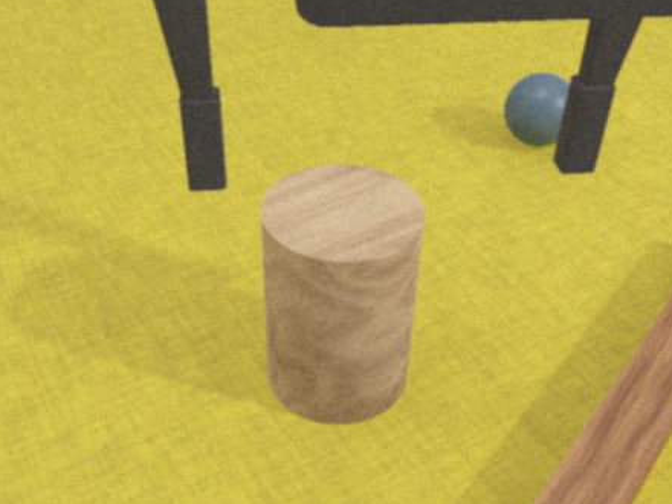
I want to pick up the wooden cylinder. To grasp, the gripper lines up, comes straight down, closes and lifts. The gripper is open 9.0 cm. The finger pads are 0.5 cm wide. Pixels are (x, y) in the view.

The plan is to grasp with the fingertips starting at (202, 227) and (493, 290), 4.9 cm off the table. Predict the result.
It's held firmly, and lifts cleanly.
